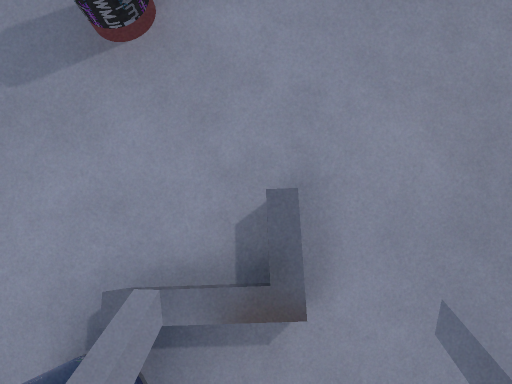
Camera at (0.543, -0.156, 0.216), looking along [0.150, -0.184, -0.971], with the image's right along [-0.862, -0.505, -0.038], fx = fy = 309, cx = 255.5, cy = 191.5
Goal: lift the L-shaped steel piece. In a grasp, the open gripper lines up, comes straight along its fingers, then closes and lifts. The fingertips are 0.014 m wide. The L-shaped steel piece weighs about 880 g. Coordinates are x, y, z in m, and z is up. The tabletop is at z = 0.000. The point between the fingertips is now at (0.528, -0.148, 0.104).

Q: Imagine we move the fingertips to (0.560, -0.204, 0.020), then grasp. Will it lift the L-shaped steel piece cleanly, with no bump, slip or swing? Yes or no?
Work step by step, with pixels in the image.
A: Open fingertips: (211, 185) and (354, 188)
Their height above the table: 0.020 m
Way in: clear.
The fingers overlap it by 0.020 m from their tips.
Width at the pads: 0.019 m
Once gripped, the pads press on it head-on.
Weight: about 880 g
Center of mass: (233, 280)
That's more twist than the pads can resist.
Answer: No

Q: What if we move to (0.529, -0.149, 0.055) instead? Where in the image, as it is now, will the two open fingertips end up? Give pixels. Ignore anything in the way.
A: (192, 292) and (381, 298)

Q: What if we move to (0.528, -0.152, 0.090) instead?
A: (178, 293) and (422, 301)

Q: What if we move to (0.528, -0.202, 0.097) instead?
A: (243, 181) and (482, 185)

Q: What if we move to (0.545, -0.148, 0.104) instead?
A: (122, 280) and (389, 288)

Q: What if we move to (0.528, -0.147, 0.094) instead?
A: (168, 306) and (421, 315)

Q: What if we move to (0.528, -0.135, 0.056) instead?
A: (178, 319) and (372, 326)
